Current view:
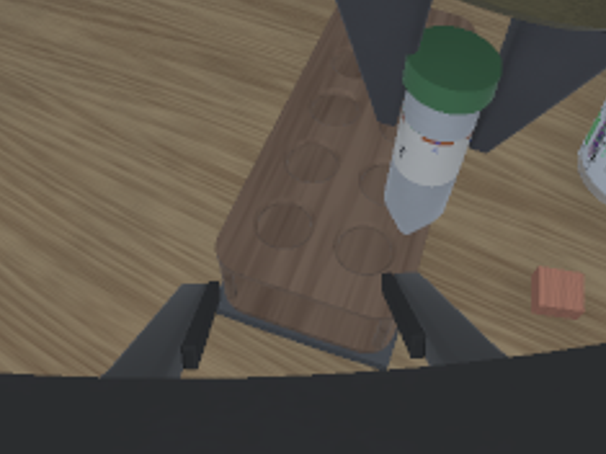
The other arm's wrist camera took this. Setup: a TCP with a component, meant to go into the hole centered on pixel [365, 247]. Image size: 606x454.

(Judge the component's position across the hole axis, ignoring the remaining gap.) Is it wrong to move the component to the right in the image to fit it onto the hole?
Yes

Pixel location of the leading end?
(405, 228)

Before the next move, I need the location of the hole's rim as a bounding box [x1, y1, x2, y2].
[337, 223, 392, 272]

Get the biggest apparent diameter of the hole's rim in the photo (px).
56

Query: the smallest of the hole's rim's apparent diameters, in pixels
48

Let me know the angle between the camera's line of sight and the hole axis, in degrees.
30.6

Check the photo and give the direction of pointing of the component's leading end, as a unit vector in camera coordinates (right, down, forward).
[0.02, 0.59, 0.80]

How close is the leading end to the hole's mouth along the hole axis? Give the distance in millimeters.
18.3 mm

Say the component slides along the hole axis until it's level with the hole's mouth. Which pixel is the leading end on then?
(398, 252)
